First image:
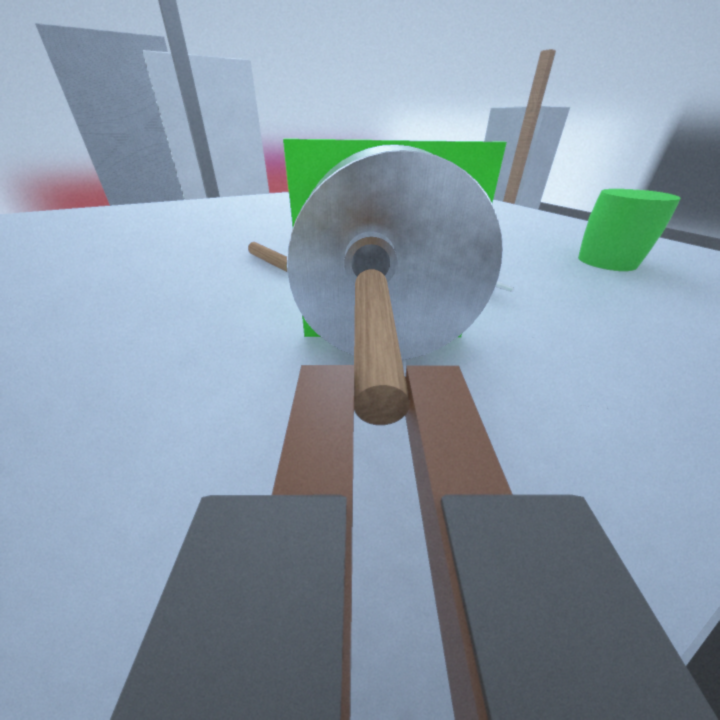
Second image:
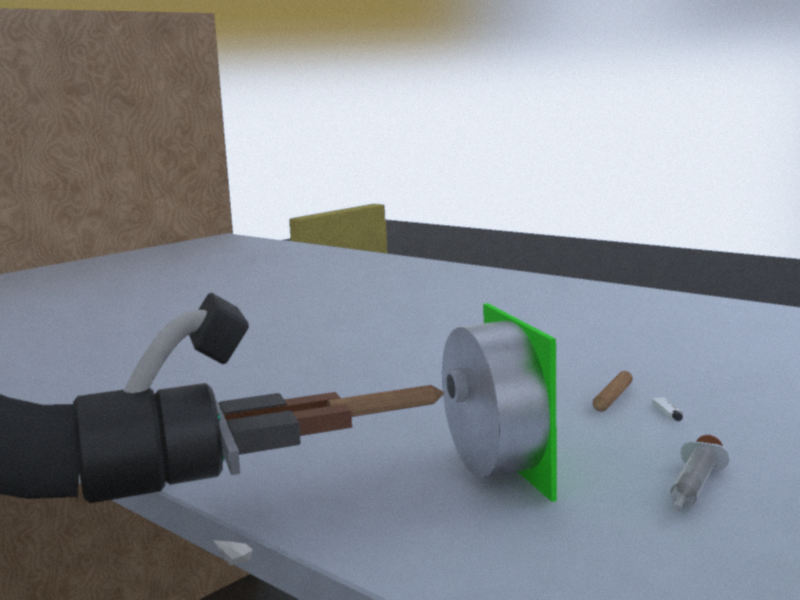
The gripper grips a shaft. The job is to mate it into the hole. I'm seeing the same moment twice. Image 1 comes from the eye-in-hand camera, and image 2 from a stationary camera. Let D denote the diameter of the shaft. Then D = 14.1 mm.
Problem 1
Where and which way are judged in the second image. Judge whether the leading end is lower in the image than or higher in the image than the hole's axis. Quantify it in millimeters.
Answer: lower, 3.8 mm

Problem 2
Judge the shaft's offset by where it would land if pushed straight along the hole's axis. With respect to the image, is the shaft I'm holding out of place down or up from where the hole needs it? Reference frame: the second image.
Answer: down

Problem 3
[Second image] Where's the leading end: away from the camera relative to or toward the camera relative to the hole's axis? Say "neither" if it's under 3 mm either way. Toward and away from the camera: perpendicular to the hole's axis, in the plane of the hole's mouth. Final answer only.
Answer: neither

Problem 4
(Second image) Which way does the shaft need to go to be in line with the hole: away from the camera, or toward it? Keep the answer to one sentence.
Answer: It needs to go toward the camera.
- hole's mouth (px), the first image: [370, 263]
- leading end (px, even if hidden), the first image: [370, 277]
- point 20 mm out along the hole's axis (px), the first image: [372, 281]
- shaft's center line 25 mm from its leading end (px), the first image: [372, 302]
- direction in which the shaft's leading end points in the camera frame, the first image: [-0.01, -0.59, 0.80]
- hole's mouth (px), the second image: [450, 386]
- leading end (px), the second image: [443, 392]
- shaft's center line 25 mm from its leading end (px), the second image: [409, 397]
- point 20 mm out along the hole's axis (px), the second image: [424, 390]
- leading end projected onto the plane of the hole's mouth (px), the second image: [451, 391]
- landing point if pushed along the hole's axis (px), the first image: [370, 272]

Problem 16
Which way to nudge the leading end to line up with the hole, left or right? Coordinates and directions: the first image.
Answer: right

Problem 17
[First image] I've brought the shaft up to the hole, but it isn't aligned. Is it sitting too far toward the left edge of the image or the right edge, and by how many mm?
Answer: The left edge, 0.7 mm
